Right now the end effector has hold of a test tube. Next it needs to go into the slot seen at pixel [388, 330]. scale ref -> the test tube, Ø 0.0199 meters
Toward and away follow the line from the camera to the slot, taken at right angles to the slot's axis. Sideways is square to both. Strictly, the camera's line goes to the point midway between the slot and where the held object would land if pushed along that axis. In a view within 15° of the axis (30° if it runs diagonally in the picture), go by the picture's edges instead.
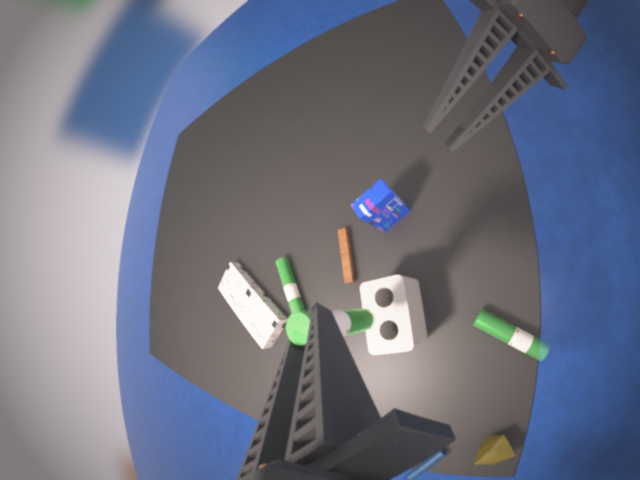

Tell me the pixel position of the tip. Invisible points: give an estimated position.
[365, 319]

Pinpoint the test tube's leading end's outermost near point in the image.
[374, 316]

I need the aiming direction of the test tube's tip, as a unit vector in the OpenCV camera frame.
[0.57, 0.19, 0.80]

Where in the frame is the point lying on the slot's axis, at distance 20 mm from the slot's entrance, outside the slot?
[381, 332]

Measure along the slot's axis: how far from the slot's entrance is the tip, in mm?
Unclear at this size: about 33 to 61 mm. A closer look would settle it.

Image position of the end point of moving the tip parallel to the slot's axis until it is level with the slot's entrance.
[381, 316]

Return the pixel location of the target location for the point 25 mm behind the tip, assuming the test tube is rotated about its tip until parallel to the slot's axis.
[352, 321]

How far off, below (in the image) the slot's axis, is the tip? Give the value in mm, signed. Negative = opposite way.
-16

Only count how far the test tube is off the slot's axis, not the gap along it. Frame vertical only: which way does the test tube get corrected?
Toward the bottom

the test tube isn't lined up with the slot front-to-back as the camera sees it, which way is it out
back, away from the camera

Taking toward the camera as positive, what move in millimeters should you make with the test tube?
5 mm
